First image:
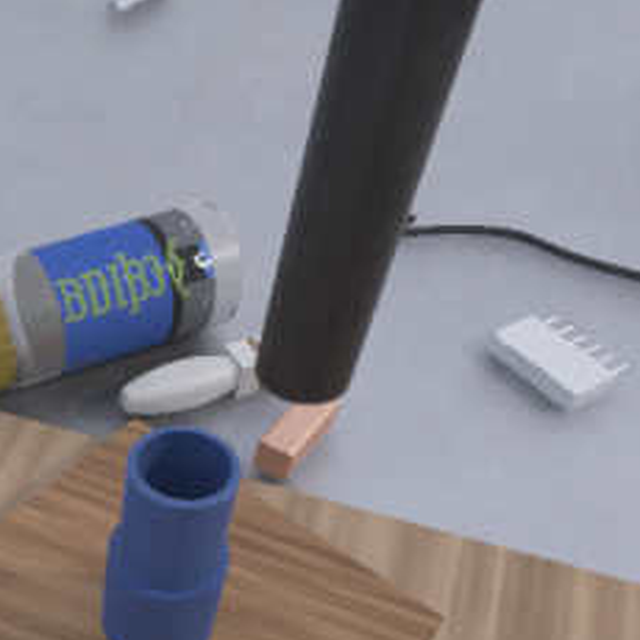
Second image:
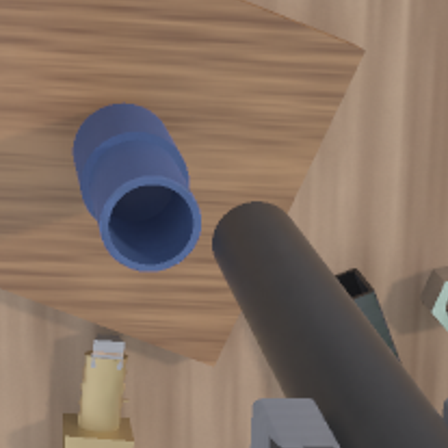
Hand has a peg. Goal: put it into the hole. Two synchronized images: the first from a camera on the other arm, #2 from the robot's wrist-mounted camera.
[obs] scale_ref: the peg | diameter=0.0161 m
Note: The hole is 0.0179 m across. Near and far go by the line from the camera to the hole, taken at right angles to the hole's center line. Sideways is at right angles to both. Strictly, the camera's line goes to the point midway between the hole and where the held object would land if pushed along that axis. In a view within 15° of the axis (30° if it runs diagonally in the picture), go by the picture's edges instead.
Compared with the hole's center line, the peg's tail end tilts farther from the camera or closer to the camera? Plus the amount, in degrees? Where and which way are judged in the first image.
0°
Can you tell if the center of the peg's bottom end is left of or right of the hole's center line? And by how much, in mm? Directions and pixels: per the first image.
right, 16.5 mm
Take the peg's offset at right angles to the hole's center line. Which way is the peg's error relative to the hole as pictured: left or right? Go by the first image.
Right
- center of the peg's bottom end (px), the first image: [301, 375]
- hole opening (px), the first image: [184, 464]
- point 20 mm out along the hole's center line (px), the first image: [198, 382]
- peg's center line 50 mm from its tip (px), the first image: [390, 66]
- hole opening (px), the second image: [150, 225]
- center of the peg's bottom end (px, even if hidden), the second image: [253, 240]
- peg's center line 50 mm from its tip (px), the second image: [340, 379]
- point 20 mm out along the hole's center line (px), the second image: [166, 264]
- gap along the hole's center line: 22.2 mm
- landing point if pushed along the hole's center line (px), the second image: [227, 199]
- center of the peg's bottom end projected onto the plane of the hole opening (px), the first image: [275, 467]
